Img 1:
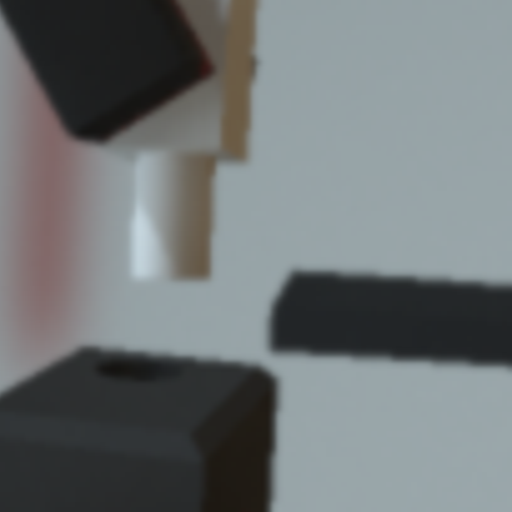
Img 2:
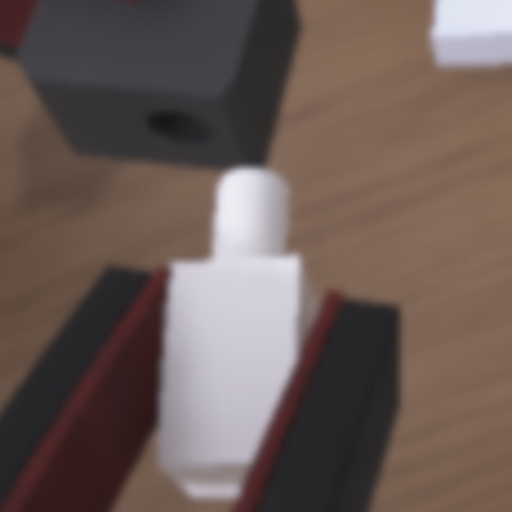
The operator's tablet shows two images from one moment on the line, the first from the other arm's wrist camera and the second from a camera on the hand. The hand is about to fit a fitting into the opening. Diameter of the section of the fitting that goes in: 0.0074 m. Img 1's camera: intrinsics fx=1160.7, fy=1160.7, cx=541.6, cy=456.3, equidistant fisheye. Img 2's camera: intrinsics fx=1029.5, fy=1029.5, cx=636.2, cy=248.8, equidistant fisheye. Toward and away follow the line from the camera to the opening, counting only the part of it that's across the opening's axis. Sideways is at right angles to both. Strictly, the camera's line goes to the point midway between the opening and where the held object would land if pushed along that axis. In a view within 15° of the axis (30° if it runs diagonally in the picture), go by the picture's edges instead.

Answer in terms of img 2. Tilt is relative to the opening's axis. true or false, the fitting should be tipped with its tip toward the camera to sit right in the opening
true
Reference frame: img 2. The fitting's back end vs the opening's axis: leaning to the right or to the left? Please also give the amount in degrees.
right, 7 deg
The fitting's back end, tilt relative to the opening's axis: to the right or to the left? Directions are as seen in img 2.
right
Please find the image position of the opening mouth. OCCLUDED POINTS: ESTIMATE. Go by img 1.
(139, 368)
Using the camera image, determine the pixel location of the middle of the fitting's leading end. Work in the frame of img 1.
(171, 279)
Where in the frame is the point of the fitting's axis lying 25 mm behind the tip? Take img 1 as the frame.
(185, 16)
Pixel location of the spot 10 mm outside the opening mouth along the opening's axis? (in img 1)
(145, 253)
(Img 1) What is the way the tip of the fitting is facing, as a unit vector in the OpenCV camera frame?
[-0.04, 0.99, 0.13]
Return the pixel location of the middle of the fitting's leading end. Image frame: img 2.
(254, 186)
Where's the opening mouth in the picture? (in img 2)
(180, 129)
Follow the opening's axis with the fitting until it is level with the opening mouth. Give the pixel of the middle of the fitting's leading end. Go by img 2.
(266, 135)
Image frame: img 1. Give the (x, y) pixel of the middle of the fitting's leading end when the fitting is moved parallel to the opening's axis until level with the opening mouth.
(168, 344)
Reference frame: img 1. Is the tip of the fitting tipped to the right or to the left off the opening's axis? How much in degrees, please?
right, 1 deg
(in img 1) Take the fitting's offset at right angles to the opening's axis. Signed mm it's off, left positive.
-2.5 mm
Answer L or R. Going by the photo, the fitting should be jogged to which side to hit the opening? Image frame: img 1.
L
